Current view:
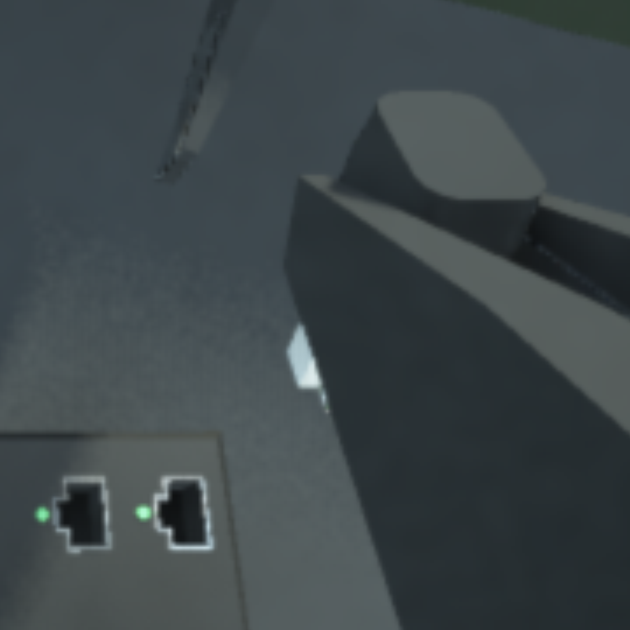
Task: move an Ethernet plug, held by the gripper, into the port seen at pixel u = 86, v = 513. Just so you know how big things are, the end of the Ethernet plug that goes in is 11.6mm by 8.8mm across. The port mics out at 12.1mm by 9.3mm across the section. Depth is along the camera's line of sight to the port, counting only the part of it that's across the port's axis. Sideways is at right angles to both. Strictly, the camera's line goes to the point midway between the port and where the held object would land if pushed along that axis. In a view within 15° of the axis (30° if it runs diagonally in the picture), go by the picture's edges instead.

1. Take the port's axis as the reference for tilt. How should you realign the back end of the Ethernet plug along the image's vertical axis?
Tilt it down
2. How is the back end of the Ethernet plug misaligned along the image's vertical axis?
Tilted up
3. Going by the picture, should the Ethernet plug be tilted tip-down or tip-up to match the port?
tip-up
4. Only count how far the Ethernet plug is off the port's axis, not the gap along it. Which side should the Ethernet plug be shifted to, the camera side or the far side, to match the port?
The camera side, 18.3 mm.
